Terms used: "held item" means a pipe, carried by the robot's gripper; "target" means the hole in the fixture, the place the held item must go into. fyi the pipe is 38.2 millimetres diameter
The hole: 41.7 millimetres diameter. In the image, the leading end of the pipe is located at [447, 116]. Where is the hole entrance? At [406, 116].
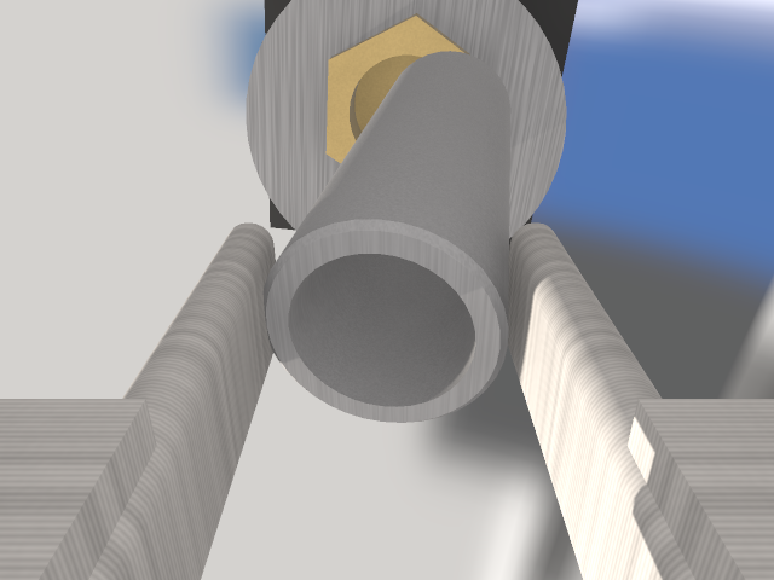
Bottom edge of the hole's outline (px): [406, 172]
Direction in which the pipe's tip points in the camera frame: [0.17, -0.53, 0.83]
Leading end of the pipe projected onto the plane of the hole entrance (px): [447, 95]
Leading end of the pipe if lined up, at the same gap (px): [401, 139]

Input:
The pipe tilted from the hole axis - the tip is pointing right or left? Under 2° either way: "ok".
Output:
Right

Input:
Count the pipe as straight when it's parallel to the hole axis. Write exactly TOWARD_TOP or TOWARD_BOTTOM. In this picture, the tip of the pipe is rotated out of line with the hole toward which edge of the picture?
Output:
TOWARD_TOP

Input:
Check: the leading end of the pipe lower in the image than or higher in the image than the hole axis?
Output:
Higher

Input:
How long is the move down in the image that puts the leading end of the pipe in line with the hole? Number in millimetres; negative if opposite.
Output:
7.5
